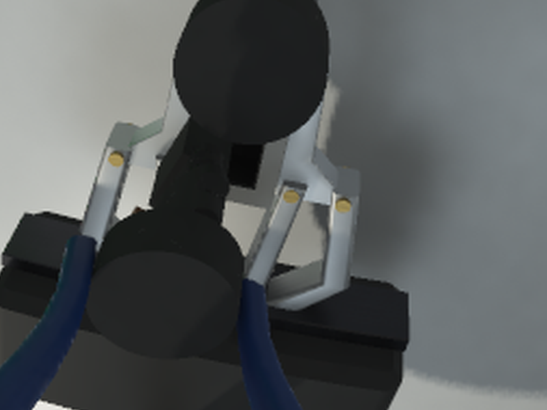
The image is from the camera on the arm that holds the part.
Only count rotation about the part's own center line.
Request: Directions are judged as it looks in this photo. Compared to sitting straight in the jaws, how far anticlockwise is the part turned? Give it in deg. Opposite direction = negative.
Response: -8
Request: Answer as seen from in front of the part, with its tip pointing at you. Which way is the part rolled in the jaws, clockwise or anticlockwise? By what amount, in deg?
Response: 8 degrees anticlockwise
